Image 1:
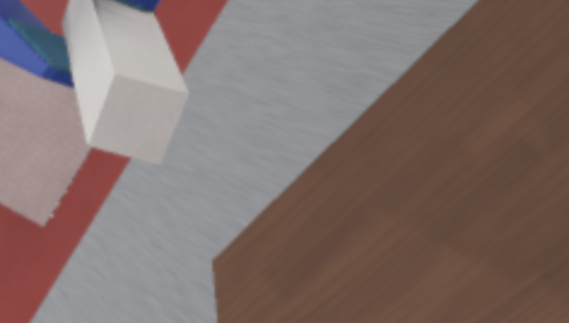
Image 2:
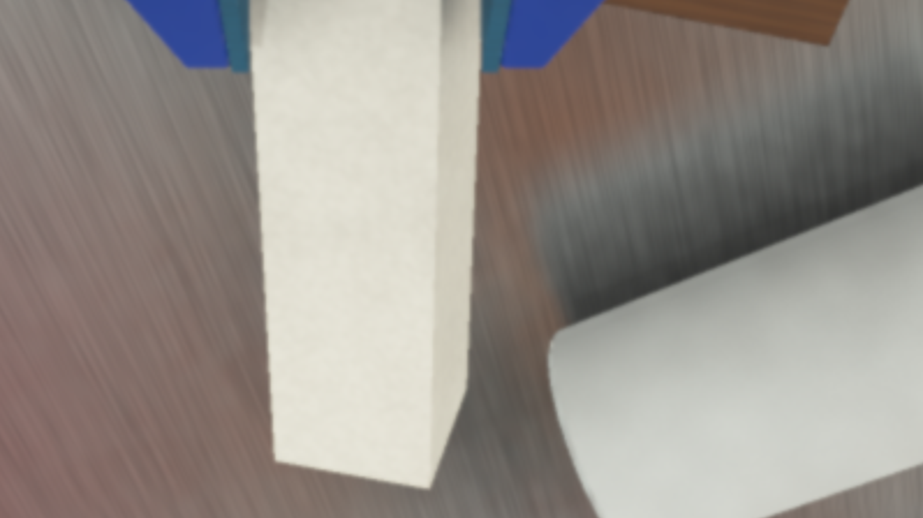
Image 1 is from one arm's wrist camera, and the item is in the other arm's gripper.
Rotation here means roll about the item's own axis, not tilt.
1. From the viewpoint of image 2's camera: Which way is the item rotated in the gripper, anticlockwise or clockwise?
clockwise

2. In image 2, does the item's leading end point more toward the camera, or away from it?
away
